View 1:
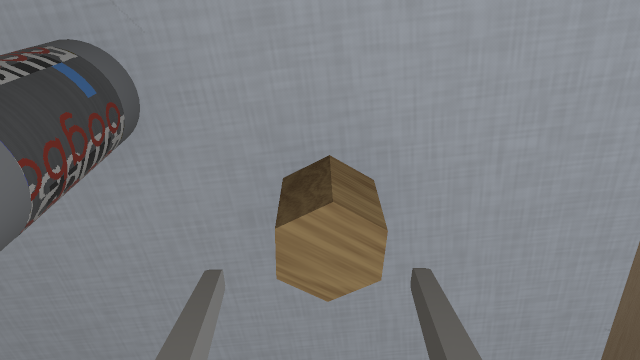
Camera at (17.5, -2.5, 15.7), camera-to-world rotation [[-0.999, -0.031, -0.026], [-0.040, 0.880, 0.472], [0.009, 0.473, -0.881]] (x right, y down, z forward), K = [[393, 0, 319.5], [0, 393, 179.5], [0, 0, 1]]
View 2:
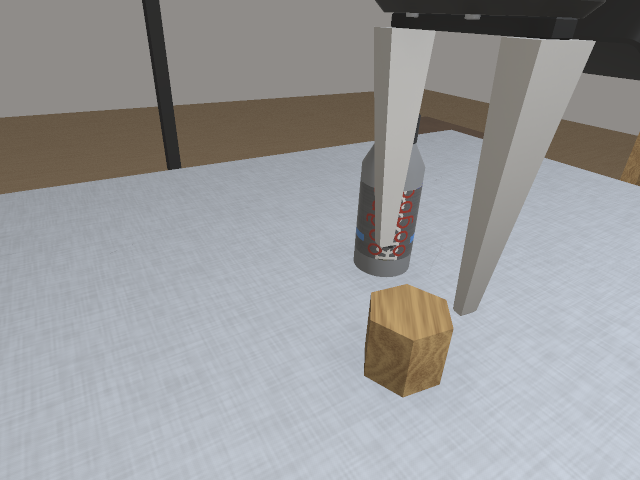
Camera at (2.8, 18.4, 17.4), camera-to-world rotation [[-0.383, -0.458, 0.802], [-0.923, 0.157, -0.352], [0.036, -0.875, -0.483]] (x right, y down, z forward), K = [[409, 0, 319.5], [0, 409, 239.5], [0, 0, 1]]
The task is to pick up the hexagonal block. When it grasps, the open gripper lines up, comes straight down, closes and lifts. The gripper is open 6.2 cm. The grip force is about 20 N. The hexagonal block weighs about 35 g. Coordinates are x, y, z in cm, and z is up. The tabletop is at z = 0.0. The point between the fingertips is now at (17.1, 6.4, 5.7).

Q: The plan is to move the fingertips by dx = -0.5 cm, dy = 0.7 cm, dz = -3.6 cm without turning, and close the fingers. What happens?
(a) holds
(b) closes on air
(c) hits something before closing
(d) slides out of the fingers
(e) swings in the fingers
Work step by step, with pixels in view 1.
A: Open fingertips: (255, 232) and (402, 231)
Their height above the table: 2.2 cm
Way in: clear.
The fingers overlap it by 1.8 cm from their tips.
Width at the pads: 4.1 cm
Once gripped, the pads press on it head-on.
Weight: about 35 g
Center of mass: (328, 225), 0.2 cm horizontally from the middle of where it's gripped
The pads can hold that.
Answer: a
